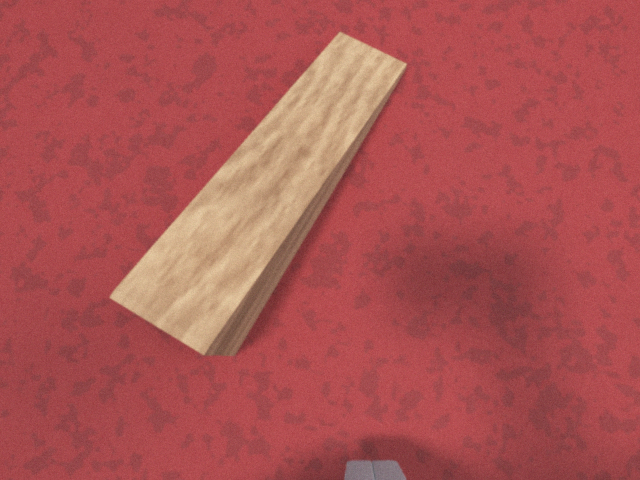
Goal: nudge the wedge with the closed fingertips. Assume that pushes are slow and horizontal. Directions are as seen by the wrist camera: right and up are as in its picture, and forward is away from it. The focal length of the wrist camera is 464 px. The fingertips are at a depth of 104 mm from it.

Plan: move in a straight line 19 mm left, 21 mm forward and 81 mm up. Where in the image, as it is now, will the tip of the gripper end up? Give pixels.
(291, 132)

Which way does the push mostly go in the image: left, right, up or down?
up

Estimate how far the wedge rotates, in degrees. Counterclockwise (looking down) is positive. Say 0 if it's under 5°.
22

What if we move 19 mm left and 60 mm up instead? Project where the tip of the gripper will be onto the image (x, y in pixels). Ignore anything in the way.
(287, 205)
